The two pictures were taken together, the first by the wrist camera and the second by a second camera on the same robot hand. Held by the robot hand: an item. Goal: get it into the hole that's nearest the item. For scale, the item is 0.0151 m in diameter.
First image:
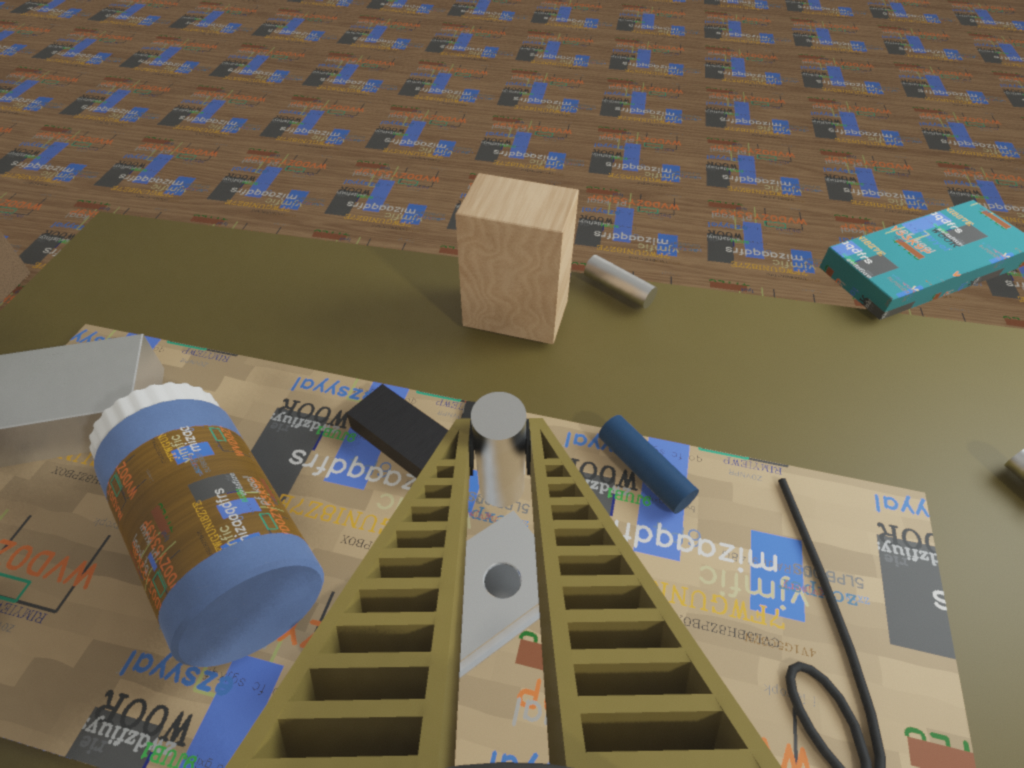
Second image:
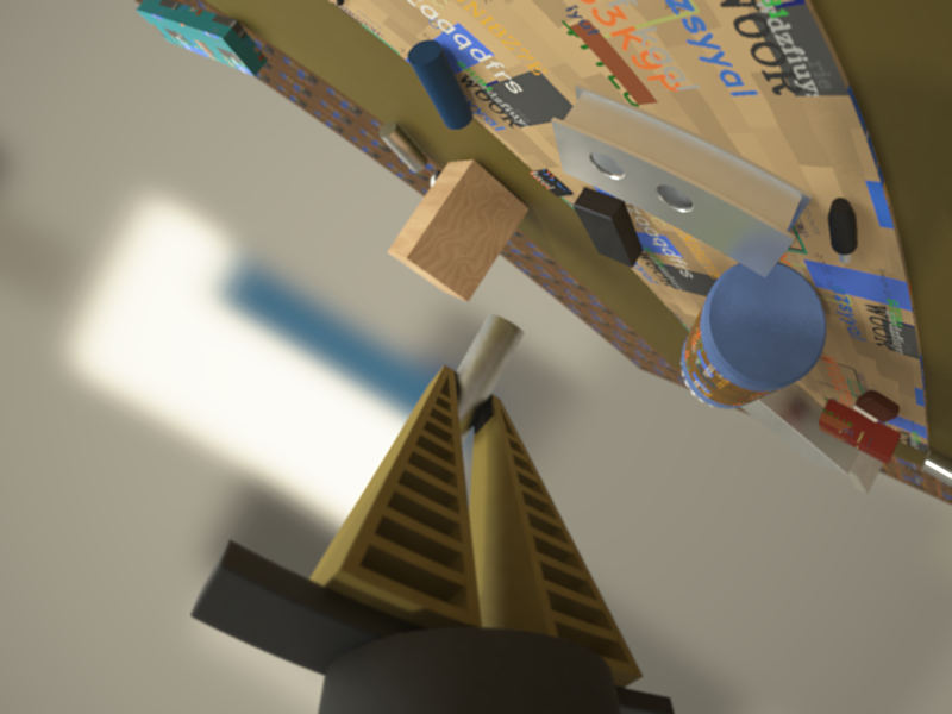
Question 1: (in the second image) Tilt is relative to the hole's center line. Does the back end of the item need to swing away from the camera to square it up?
Yes
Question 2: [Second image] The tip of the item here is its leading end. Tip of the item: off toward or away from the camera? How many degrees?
Away, 6.7°
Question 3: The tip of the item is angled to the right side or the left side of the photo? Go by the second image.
It is angled to the left side.
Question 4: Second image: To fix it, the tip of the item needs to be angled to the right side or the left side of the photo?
It needs to be angled to the right side.
